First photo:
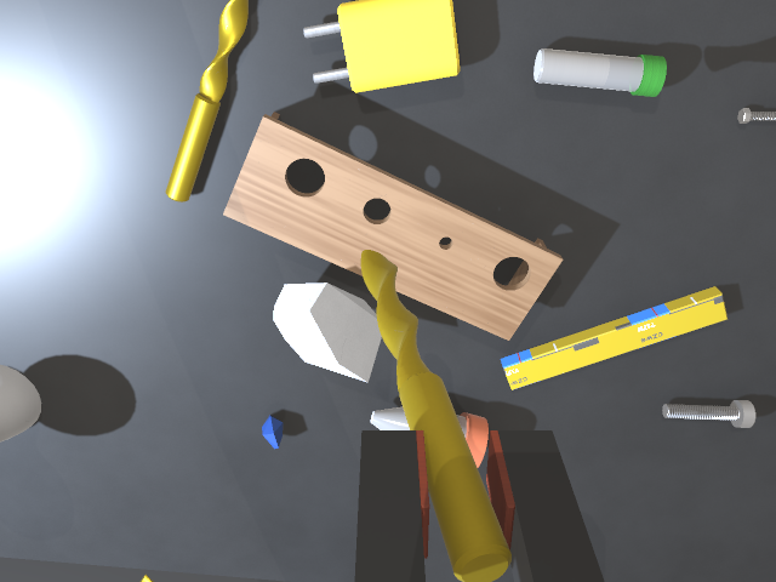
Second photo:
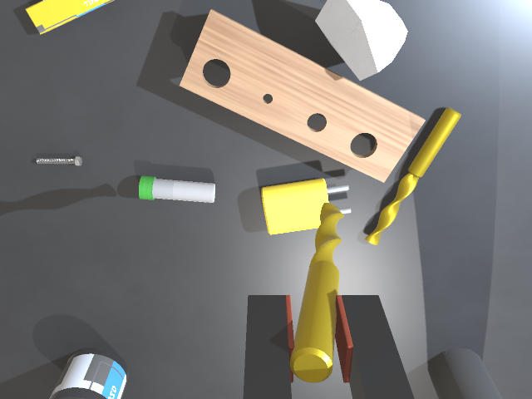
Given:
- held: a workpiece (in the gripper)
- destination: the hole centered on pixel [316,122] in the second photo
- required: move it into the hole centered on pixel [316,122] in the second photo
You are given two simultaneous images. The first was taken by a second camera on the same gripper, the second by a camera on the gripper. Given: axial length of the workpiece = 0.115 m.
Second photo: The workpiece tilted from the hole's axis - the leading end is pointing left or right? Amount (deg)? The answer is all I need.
right, 8°
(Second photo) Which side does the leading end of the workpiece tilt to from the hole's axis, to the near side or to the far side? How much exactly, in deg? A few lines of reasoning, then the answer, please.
Leading end at (332, 210)
50 mm back along its center line: (326, 256)
If it were straight, that would be at (349, 270)
The difference has a component of 17.5 px to the near side
At about 2.13 px/mm, that's 17.5 / 2.13 = 8.2 mm
Its back end leans asin(8.2 / 50) = 9° that way, so its leading end points to the far side
So: far side, 9°
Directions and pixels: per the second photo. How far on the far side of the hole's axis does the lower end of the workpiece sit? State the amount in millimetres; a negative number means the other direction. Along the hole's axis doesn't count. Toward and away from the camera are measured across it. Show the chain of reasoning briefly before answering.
The second photo: leading end at (332, 210), hole at (316, 122)
The first photo: leading end at (375, 259), hole at (377, 211)
Let g be the gap along the axis, d the offset away from the second photo's camera, and s the offset to the right in the second photo
s ≈ -5.7 mm
In the second photo it looks 42.5 mm out along the axis: 0.32 g + 0.95 d + 0.03 s = 42.5
In the first photo it looks 15.4 mm out along the axis: 0.34 g - 0.88 d + 0.33 s = 15.4
Solving: g = 89.3 mm, d = 14.8 mm
So: +14.8
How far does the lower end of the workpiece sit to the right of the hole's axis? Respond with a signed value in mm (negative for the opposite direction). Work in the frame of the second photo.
-5.7
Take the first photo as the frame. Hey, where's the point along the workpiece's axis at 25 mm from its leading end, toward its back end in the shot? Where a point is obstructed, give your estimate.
(390, 302)
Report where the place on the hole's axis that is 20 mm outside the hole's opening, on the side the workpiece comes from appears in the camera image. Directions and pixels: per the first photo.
(376, 227)
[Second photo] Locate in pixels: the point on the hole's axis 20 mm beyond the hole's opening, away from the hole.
(320, 132)
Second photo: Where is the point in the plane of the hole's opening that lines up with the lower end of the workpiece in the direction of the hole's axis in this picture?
(314, 146)
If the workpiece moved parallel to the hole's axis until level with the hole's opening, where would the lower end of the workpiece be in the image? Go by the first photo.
(378, 176)
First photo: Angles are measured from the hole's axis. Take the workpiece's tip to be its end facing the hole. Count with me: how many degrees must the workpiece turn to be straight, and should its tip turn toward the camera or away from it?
6 degrees, away from the camera.
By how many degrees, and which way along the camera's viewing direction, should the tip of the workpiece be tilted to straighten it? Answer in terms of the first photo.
6° away from the camera
